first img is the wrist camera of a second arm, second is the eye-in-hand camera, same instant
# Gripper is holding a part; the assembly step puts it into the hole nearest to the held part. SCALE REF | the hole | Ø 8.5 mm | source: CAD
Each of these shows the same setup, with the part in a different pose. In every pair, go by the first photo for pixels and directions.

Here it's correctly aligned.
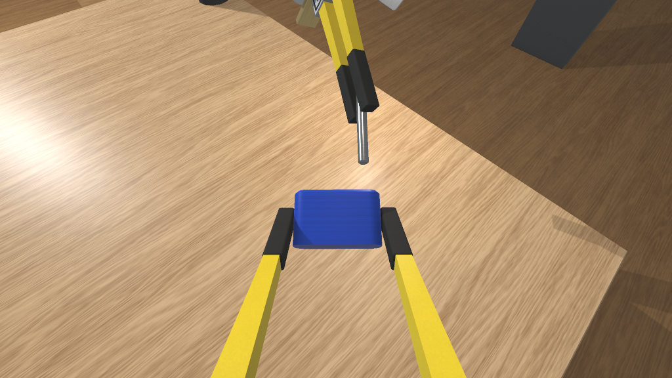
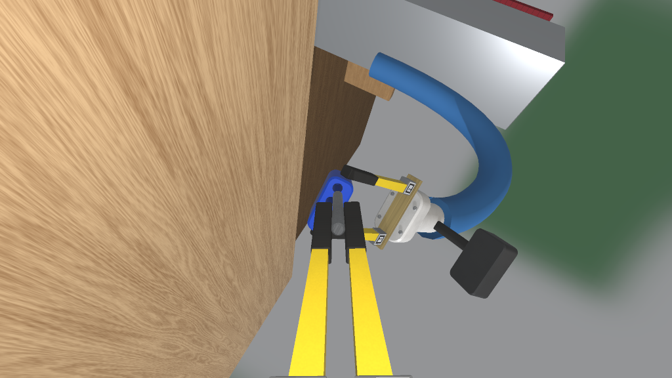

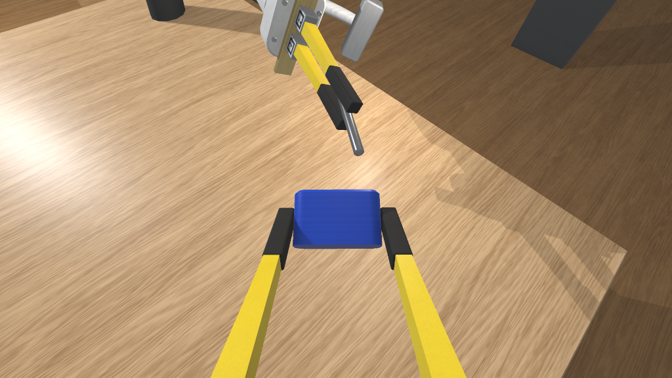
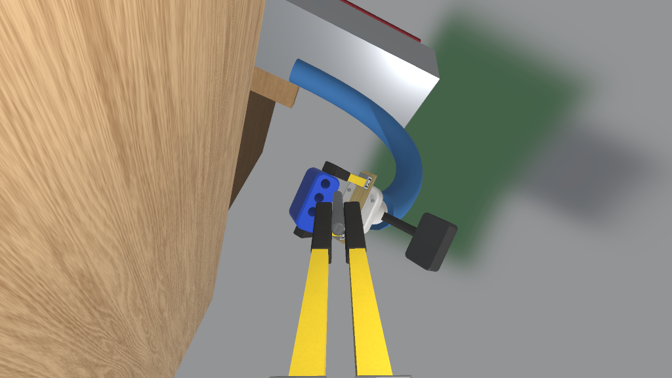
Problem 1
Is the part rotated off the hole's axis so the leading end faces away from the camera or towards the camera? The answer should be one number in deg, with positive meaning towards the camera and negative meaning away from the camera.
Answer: +16.6
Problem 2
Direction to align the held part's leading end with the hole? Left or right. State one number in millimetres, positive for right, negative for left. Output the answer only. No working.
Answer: +3
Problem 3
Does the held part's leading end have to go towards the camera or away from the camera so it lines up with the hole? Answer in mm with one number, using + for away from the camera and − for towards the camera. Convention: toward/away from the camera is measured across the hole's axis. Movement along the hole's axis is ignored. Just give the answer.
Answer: +2
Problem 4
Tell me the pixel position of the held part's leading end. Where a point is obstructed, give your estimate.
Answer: (359, 153)

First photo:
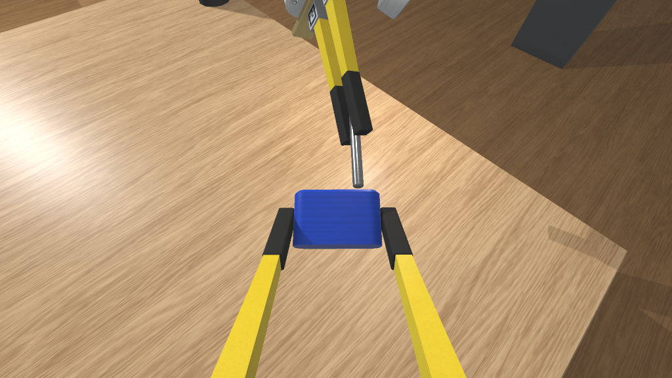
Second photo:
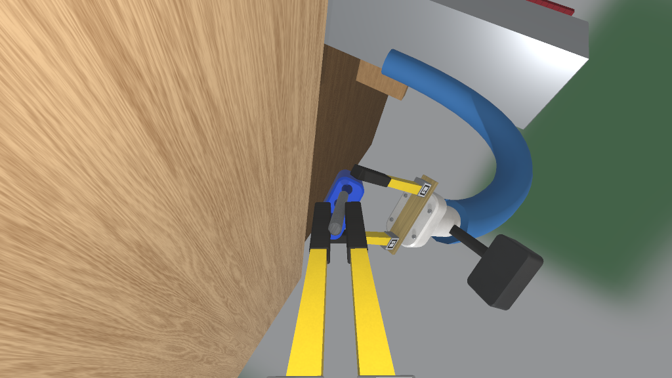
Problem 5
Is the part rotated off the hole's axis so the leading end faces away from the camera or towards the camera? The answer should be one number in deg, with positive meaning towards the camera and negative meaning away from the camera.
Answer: +2.6
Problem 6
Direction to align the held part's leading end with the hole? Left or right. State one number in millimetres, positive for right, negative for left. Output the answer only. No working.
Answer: +4
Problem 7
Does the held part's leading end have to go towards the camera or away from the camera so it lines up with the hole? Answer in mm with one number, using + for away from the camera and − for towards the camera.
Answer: 0
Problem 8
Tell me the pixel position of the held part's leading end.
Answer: (358, 187)
